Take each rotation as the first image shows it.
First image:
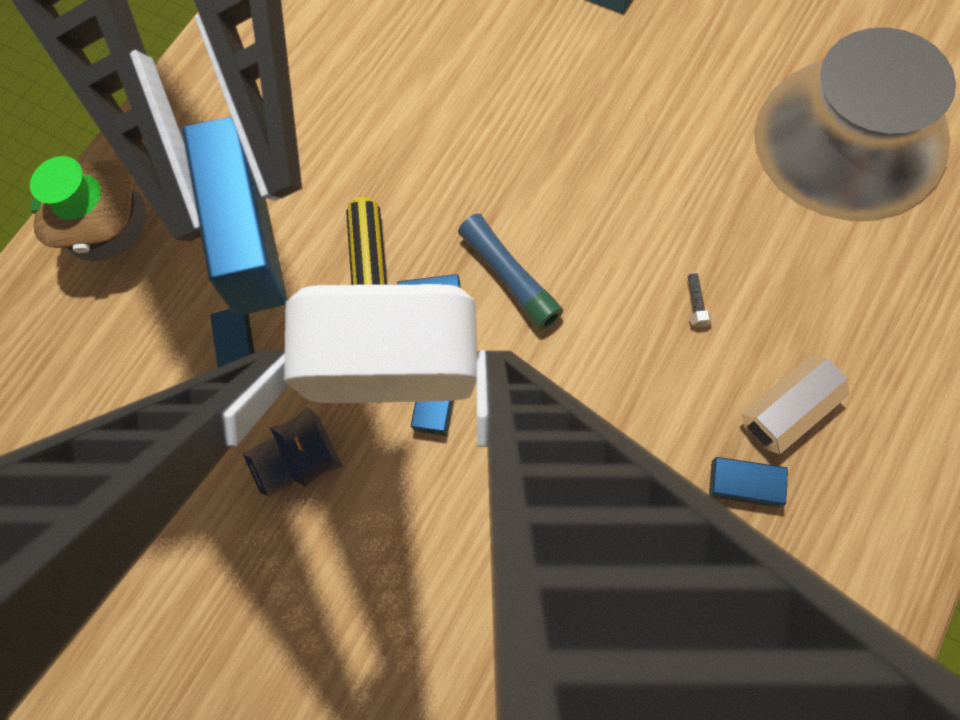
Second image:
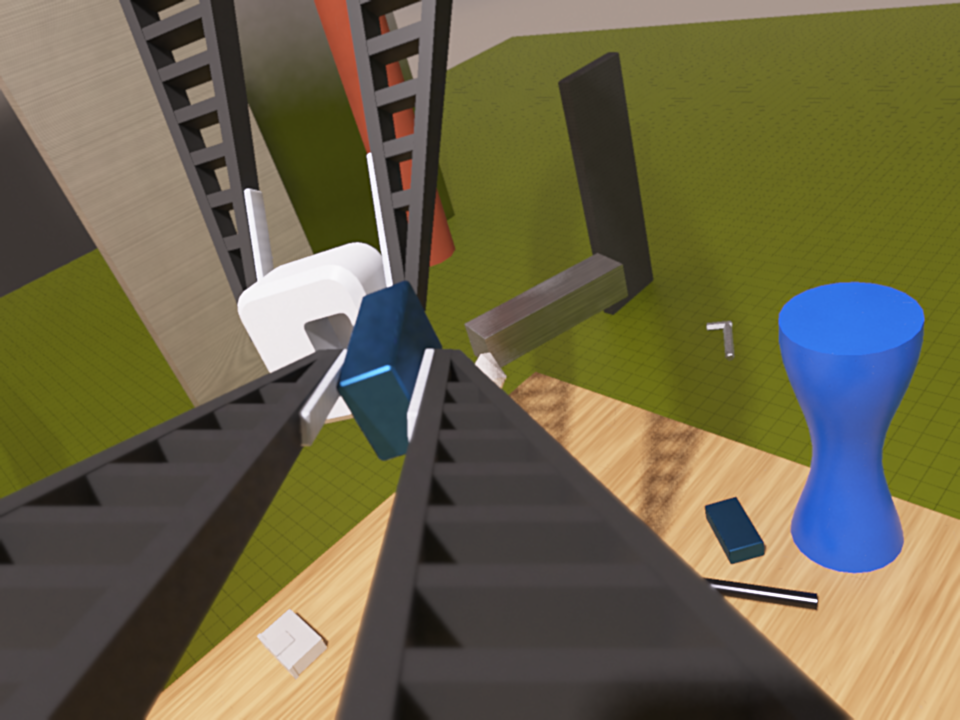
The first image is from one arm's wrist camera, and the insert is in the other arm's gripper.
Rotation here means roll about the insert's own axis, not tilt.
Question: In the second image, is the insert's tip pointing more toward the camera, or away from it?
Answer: away
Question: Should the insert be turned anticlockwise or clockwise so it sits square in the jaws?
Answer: anticlockwise
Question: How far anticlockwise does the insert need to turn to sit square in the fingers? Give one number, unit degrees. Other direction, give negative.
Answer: 22.1
